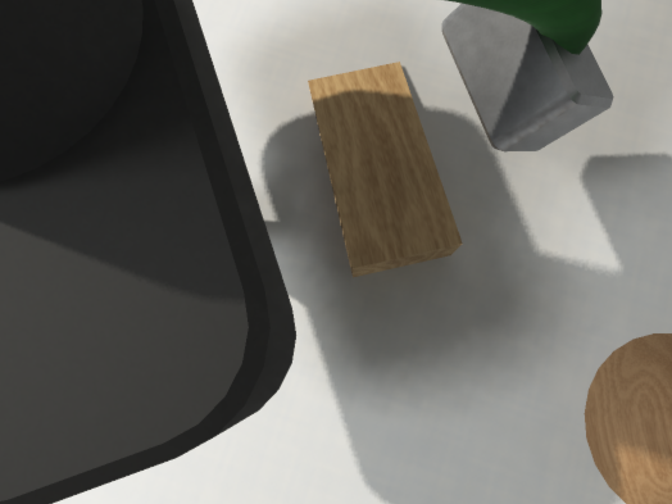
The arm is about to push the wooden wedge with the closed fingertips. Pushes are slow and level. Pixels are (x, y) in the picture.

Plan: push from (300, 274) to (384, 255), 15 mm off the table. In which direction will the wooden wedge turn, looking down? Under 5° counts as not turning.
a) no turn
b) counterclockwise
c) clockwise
b

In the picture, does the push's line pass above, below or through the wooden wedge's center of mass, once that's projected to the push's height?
Below it

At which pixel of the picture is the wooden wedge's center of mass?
(384, 184)

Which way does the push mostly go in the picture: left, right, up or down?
right
